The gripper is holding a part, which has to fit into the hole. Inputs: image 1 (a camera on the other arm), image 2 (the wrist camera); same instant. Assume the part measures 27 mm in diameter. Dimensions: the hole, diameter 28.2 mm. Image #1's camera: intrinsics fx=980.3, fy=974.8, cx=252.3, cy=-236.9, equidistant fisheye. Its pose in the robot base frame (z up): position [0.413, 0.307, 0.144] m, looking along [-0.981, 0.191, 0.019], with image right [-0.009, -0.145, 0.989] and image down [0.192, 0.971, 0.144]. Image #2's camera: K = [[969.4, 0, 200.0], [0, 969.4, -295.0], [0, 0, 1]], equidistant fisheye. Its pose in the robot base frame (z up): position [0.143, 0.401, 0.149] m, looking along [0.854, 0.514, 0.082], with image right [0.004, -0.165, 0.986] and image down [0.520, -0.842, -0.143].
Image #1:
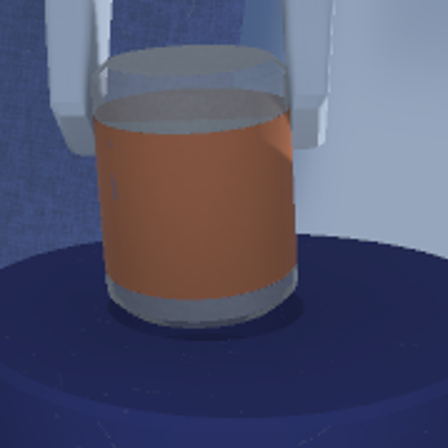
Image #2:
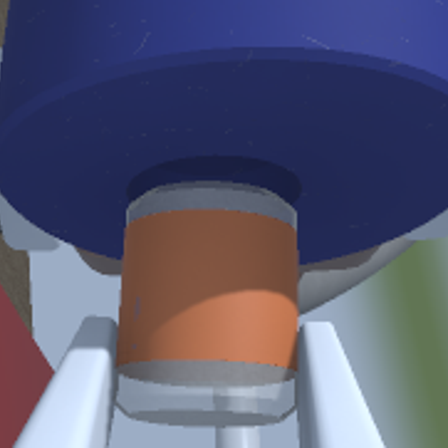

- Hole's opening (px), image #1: (206, 305)
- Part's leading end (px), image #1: (203, 294)
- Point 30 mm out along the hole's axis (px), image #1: (205, 108)
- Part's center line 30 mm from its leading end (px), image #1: (190, 98)
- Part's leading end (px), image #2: (212, 205)
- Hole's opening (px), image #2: (214, 193)
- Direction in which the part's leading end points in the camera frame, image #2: [0.03, -0.66, 0.75]
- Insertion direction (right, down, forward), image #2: [-0.01, -0.59, 0.81]
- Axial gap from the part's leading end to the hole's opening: 2.0 mm
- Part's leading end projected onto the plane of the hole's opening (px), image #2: (211, 194)
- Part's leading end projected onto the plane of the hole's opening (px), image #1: (203, 306)
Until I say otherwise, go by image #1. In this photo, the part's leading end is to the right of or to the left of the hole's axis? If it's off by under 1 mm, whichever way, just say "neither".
neither
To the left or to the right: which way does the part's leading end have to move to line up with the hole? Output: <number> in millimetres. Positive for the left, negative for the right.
-0.4
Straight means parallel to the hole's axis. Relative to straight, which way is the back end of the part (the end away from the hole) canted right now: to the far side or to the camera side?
Camera side
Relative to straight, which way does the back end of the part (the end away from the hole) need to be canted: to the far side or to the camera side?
Far side
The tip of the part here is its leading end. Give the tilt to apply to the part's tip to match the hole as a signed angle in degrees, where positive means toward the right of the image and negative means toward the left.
-3.0°
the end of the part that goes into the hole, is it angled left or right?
right
